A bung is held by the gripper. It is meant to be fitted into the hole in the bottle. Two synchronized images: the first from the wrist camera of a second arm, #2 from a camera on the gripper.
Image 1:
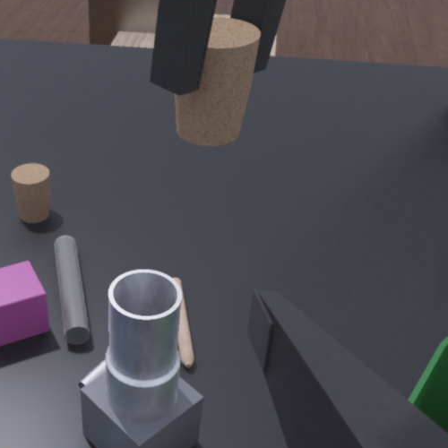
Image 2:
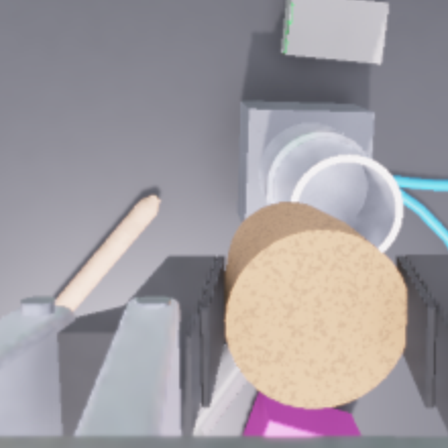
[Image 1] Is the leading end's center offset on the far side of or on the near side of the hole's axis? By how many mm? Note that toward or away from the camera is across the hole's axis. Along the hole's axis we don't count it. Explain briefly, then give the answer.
Image 1: leading end at (207, 130), hole at (145, 293)
Image 2: leading end at (287, 260), hole at (346, 212)
Let g be the gap along the axis, d the offset away from image 1's camera, and s the offset to the right in image 1
s ≈ 21.7 mm
In image 1 it looks 65.6 mm out along the axis: 0.73 g + 0.68 d - 0.03 s = 65.6
In image 2 it looks -15.4 mm across the axis (right is positive): -1.0 d + 0.06 s = -15.4
Solving: g = 75.2 mm, d = 16.7 mm
Answer: 16.7 mm to the far side
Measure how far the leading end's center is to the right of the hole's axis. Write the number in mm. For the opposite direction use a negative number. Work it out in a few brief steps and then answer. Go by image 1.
Leading end at (207, 130), hole at (145, 293)
Gap along the axis ≈ 75.0 mm
Pushed straight in, it lands at (193, 272)
Its miss has a component of 47.3 px right
Scale that way ≈ 2.18 px/mm
Offset = 47.3 / 2.18 = 21.7 mm
Answer: 21.7
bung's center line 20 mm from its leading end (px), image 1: (212, 83)
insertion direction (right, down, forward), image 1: [0.03, 0.78, 0.62]
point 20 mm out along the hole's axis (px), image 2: (360, 226)
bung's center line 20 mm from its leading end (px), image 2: (301, 287)
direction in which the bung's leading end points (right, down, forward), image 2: [-0.10, -0.22, 0.97]
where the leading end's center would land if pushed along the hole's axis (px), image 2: (254, 194)
